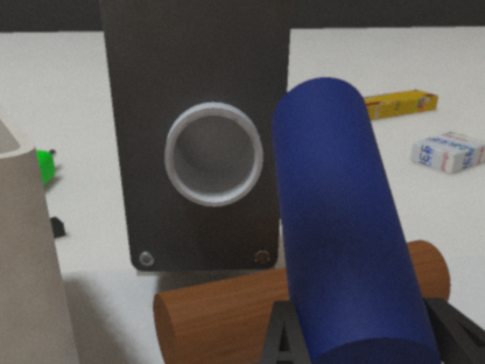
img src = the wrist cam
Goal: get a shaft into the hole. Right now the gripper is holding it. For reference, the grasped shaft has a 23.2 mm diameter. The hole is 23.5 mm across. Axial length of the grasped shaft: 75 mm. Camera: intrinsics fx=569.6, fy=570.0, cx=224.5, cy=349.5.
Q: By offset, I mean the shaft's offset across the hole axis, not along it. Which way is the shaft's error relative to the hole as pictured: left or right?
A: Right

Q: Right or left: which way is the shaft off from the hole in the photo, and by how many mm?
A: Right, 28.7 mm

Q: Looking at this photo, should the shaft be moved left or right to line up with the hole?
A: It should be moved left.

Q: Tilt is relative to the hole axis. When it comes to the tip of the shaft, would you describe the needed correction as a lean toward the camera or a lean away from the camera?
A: Away

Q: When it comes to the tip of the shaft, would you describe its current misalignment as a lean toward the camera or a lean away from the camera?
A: Toward

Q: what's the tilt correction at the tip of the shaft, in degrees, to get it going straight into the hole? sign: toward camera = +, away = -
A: -15.4°

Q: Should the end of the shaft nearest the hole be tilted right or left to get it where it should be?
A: left

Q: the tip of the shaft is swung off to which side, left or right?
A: right

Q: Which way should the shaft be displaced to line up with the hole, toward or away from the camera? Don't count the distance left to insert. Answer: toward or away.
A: away
